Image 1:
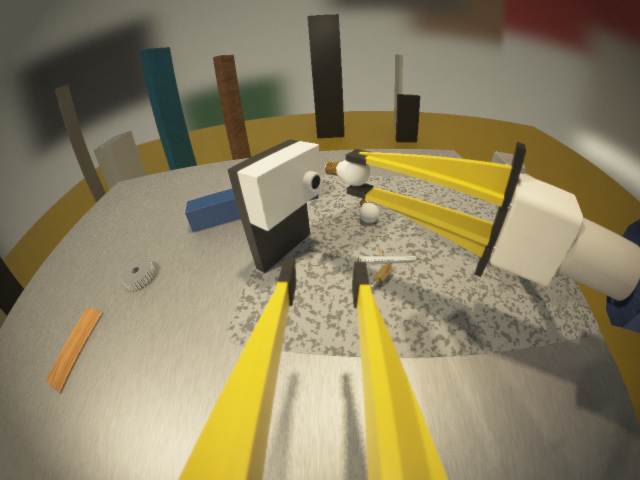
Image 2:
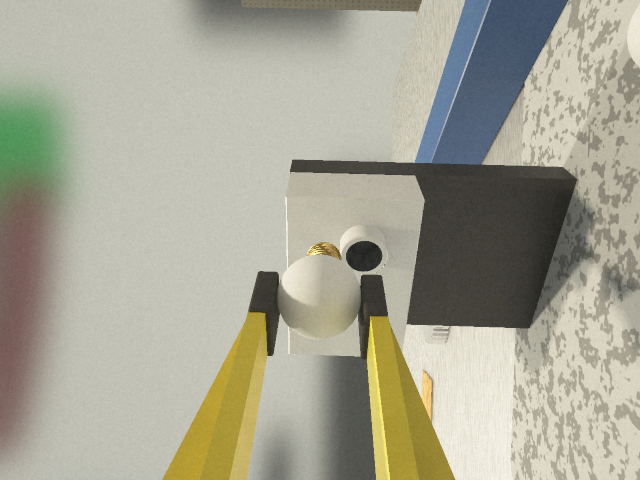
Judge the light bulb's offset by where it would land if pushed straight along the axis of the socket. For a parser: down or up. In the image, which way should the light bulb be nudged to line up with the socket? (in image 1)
down
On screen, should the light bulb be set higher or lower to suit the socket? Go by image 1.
lower
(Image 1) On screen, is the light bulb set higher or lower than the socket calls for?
higher
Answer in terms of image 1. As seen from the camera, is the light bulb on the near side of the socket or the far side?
near
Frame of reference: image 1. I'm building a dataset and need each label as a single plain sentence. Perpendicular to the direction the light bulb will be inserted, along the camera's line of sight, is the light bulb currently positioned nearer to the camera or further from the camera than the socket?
It is positioned nearer to the camera.
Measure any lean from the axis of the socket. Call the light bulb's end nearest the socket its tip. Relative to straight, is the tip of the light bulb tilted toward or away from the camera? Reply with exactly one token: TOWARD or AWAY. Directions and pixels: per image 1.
TOWARD
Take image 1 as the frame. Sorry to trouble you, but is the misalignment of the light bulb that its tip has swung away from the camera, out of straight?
No
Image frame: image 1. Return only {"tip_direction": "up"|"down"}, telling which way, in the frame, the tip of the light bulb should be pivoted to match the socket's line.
{"tip_direction": "up"}
